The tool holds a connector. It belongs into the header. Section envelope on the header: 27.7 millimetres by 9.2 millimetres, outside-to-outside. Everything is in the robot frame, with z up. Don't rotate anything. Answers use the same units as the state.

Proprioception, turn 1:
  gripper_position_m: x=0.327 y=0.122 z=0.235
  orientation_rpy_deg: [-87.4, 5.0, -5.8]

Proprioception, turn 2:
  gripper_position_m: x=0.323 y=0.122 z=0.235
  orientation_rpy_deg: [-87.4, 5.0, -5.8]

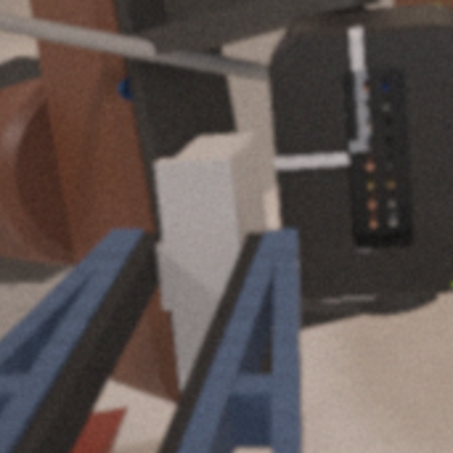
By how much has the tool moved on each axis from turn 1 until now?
x=-0.004 y=0.000 z=0.000
